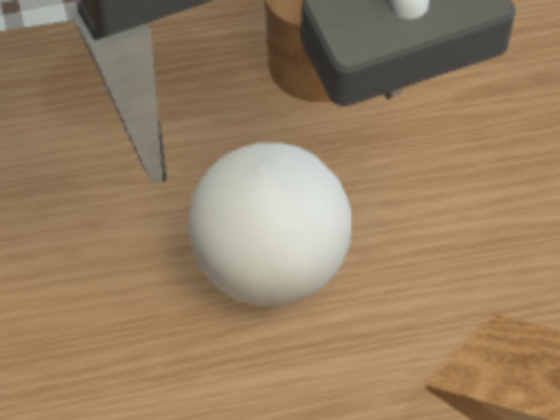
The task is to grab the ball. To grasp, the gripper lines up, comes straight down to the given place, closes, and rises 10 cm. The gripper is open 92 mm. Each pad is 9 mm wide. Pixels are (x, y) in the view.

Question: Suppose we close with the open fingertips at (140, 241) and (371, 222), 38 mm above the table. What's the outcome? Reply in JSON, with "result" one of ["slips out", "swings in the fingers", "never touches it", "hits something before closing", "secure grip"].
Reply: {"result": "secure grip"}
